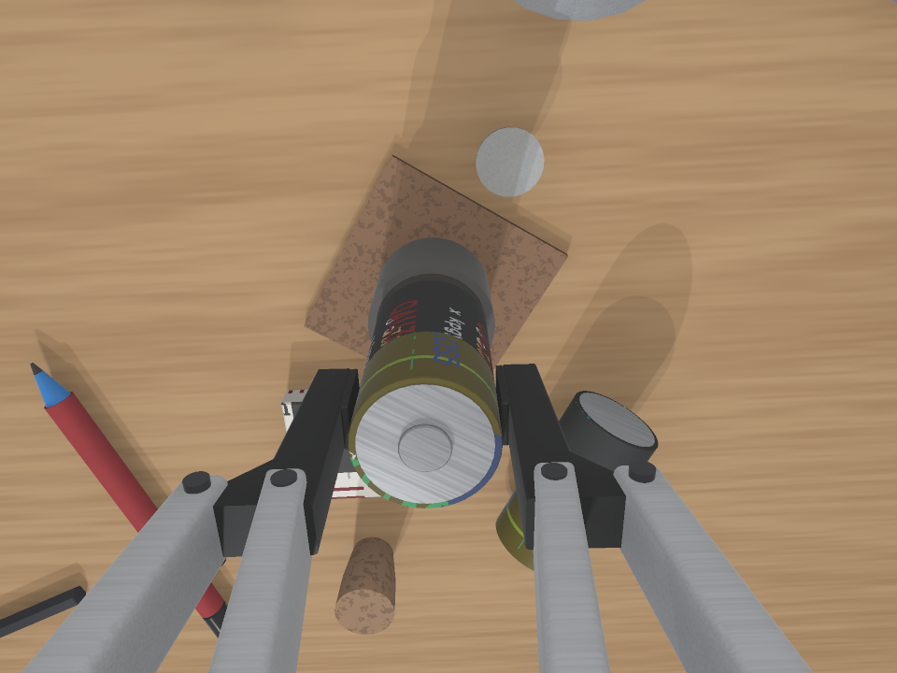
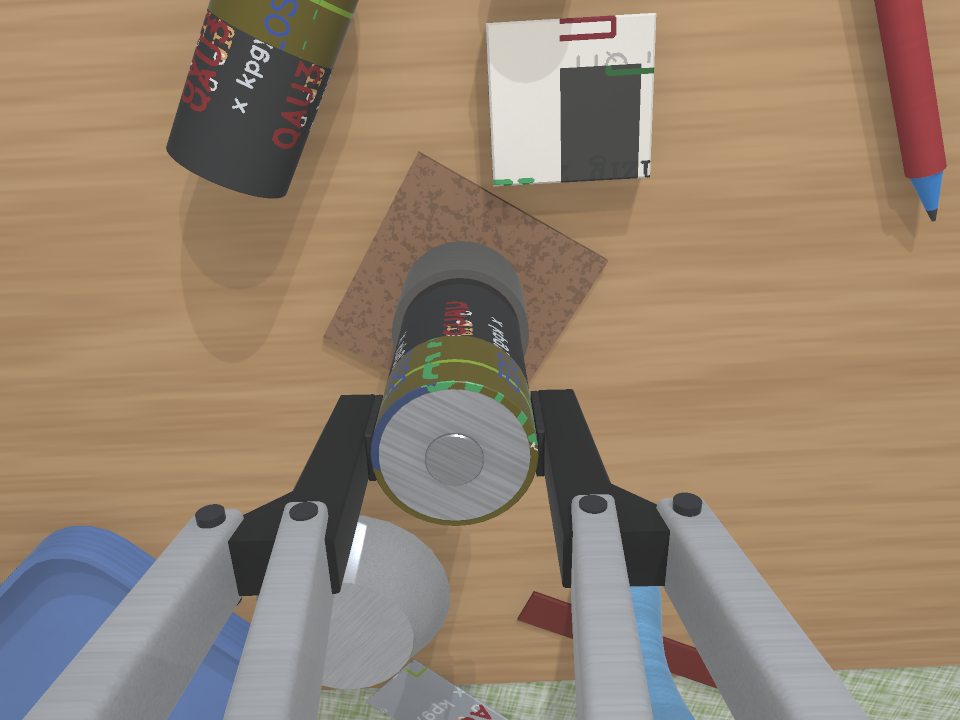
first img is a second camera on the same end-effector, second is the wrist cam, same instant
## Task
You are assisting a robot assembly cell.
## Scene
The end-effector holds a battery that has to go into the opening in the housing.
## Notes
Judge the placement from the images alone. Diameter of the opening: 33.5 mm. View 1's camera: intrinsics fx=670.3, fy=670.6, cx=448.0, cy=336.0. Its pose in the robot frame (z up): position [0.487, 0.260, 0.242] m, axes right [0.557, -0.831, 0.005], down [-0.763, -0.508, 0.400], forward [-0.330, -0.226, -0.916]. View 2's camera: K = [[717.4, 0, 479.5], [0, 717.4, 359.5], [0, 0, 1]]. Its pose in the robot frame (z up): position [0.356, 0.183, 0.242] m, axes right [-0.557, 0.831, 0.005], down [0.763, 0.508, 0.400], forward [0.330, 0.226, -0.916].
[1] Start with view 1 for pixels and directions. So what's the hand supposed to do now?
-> It's lined up and straight, so push it straight in.
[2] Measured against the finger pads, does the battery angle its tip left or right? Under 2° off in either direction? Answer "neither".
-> neither
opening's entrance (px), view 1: (431, 326)
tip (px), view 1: (431, 332)
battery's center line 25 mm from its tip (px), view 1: (429, 370)
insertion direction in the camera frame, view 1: [0.00, -0.40, 0.92]
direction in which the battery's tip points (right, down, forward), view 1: [0.00, -0.40, 0.92]
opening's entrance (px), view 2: (460, 335)
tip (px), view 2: (460, 341)
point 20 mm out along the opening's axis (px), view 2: (459, 364)
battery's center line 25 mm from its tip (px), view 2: (458, 379)
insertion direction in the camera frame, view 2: [0.00, -0.40, 0.92]
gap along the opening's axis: 4.6 mm
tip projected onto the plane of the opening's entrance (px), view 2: (460, 335)
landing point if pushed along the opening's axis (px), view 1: (431, 326)
